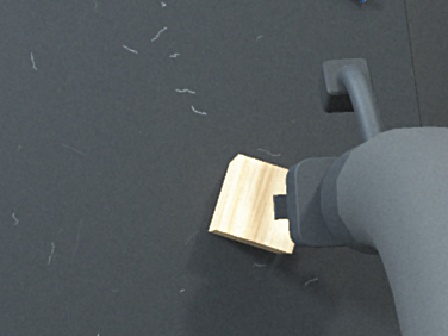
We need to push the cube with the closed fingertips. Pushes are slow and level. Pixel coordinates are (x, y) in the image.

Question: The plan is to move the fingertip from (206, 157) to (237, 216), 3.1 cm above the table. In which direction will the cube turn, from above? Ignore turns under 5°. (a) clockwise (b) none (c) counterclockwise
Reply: c
